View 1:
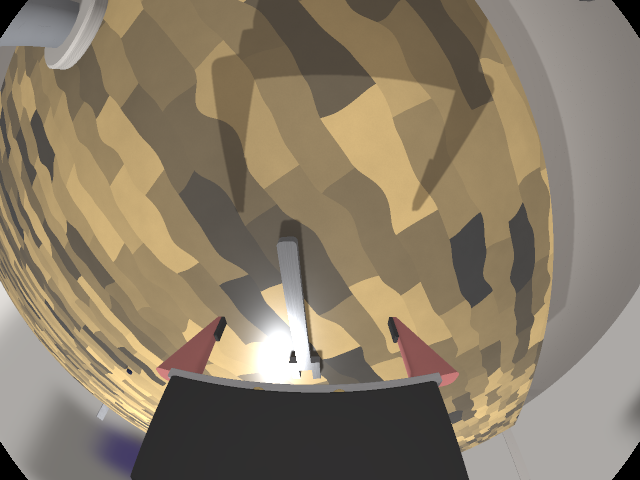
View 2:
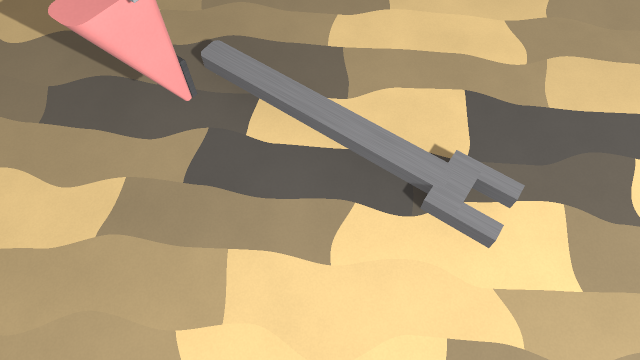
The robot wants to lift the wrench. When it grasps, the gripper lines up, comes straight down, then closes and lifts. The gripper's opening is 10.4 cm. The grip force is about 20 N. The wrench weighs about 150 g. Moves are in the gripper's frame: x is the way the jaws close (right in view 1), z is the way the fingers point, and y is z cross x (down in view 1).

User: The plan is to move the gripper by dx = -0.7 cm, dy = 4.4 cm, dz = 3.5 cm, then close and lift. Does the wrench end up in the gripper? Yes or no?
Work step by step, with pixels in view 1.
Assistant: Open fingertips: (242, 328) and (362, 329)
Their height above the table: 0.4 cm
Way in: clear.
The fingers overlap it by 0.4 cm from their tips.
Width at the pads: 1.2 cm
Once gripped, the pads press on it head-on.
Weight: about 150 g
Center of mass: (299, 331), 0.1 cm horizontally from the middle of where it's gripped
The pads can hold that.
Answer: Yes

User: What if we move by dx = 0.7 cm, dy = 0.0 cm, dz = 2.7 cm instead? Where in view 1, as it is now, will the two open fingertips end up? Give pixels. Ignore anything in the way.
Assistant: (246, 295) and (388, 294)
